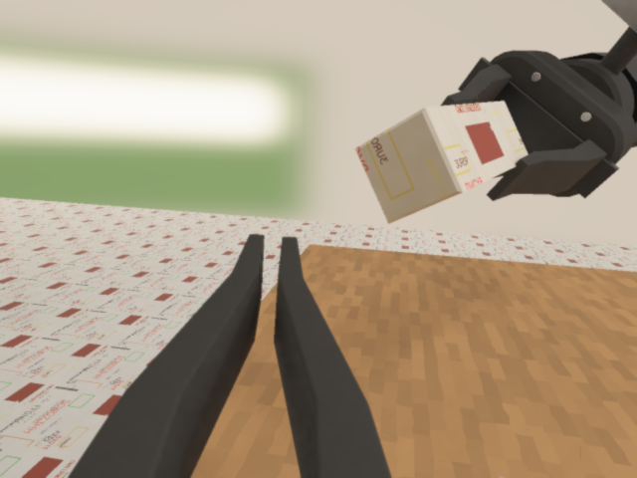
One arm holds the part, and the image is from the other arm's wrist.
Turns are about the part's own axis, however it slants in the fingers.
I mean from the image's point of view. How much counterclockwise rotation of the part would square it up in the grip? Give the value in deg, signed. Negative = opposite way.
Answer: 24
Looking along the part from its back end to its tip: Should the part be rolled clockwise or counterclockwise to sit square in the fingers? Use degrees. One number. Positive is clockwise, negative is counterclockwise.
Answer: 24
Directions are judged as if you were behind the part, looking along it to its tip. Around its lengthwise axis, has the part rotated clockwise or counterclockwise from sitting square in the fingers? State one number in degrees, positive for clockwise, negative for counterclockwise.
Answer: -24
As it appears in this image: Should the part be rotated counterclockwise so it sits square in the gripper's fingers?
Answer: yes
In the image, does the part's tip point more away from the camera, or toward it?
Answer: toward
